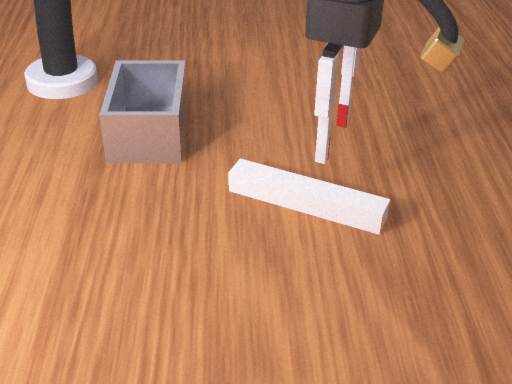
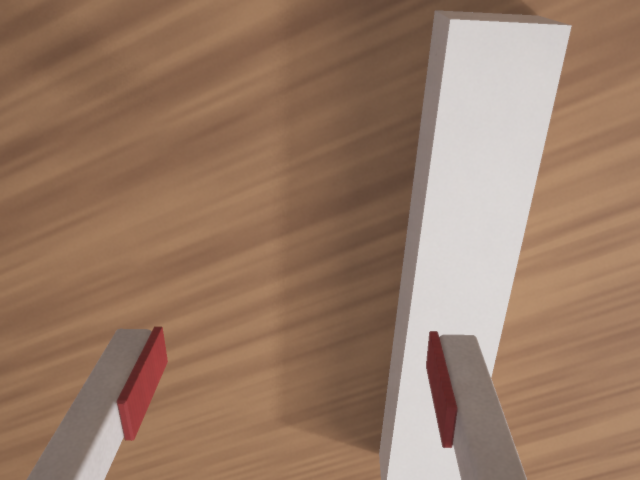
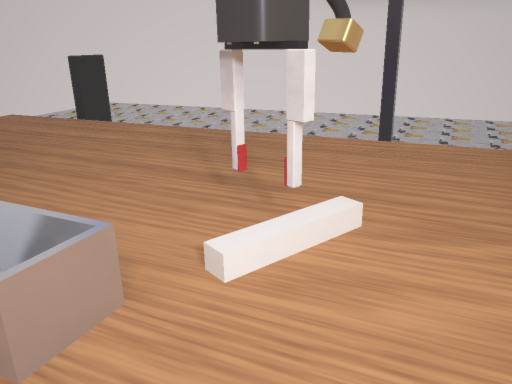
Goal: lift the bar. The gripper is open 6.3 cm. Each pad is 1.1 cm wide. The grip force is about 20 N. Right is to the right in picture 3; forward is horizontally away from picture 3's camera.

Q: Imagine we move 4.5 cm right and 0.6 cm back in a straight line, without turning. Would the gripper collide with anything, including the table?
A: No.
